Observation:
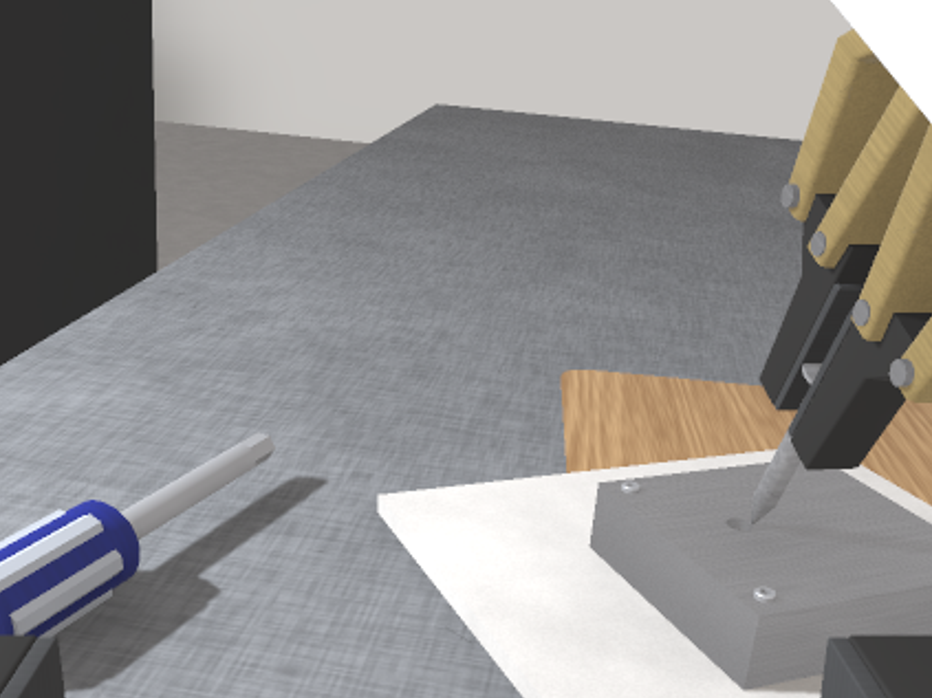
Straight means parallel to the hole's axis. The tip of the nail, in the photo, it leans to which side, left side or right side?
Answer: left
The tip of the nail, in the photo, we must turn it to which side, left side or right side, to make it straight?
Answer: right
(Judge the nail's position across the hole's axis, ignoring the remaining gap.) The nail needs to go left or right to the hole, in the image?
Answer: Left
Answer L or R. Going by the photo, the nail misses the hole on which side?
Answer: R
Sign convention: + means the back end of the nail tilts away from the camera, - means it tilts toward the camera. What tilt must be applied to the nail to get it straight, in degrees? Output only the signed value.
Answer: +20.7
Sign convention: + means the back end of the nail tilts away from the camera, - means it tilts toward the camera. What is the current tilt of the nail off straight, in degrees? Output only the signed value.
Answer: -20.7
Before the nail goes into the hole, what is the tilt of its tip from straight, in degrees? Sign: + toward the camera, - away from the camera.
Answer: -20.7°
